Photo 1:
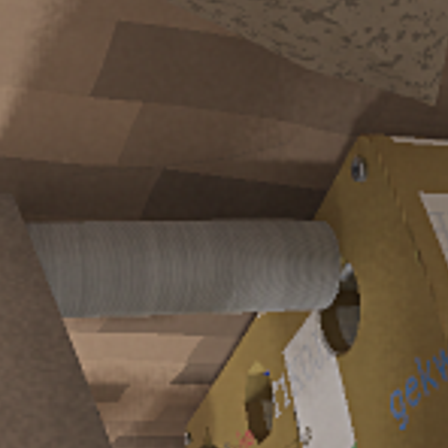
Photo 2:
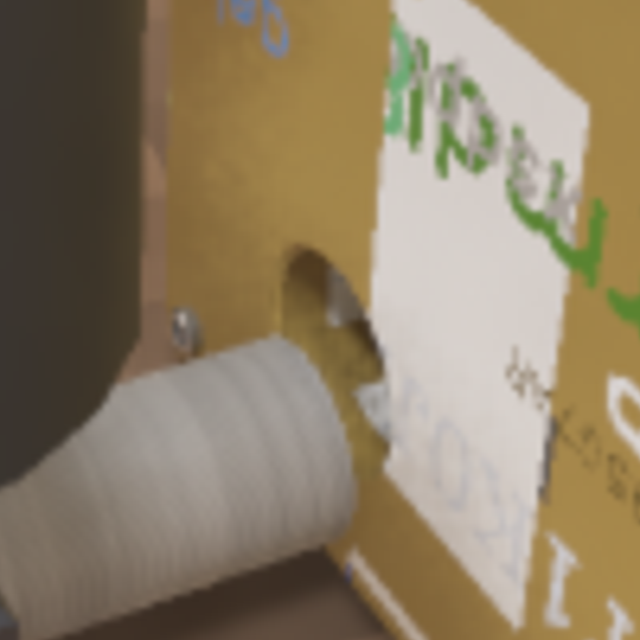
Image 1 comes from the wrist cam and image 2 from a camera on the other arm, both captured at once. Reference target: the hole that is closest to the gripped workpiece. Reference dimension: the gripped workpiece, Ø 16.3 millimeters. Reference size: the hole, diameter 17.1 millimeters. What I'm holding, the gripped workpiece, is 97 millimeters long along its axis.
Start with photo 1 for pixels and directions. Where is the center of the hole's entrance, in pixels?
x=335, y=305
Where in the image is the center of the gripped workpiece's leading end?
x=320, y=265
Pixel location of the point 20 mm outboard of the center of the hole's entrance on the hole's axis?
x=234, y=308
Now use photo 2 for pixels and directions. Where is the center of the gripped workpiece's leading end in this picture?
x=300, y=438
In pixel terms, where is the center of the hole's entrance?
x=329, y=362
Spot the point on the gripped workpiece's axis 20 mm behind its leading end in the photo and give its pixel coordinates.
x=65, y=515
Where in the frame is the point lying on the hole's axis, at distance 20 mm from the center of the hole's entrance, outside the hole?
x=89, y=439
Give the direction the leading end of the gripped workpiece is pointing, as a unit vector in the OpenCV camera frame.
[0.90, -0.23, 0.36]
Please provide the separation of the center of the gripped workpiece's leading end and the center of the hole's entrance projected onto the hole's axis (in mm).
1.4 mm
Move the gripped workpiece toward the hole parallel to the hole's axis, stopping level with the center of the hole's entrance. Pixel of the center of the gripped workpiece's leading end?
x=316, y=432
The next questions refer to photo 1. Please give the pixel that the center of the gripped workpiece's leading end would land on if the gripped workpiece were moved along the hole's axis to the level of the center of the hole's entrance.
x=326, y=264
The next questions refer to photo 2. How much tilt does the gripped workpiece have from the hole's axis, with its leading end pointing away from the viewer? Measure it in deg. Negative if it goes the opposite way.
0.0
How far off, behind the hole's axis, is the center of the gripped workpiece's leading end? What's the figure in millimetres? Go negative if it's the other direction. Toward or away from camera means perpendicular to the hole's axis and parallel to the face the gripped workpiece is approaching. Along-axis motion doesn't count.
6.4
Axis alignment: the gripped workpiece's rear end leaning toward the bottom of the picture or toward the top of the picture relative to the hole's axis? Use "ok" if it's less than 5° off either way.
ok
